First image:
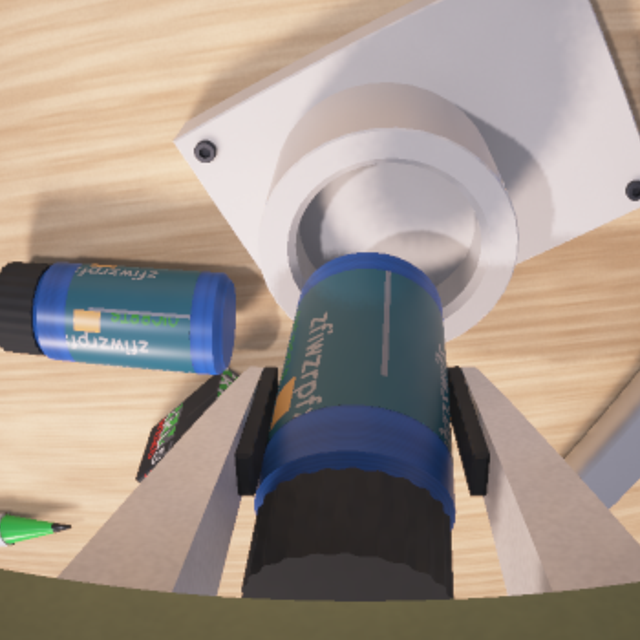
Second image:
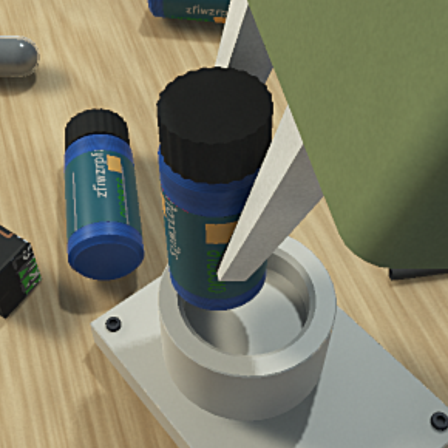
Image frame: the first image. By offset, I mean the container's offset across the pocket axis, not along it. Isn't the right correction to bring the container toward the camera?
Yes

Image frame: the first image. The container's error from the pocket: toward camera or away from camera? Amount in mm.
Away from camera, 6.9 mm.

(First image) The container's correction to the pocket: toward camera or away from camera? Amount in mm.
Toward camera, 6.9 mm.

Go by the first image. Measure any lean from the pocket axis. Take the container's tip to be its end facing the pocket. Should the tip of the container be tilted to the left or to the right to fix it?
The tip should be tilted to the left.

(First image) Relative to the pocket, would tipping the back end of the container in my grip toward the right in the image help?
Yes

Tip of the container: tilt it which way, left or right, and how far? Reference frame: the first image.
3° to the left

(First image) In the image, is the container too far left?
Yes
